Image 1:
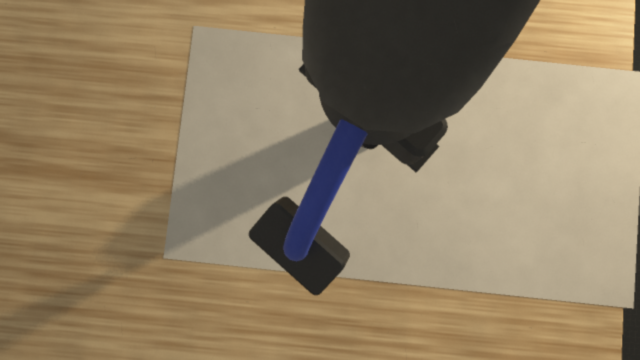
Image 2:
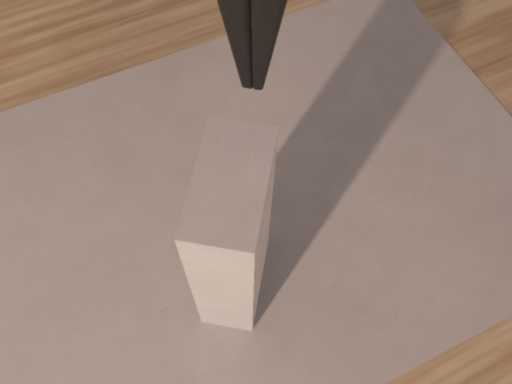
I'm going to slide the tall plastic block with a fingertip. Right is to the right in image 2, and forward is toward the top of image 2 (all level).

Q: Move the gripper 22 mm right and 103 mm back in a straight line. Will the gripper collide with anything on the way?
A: Yes.
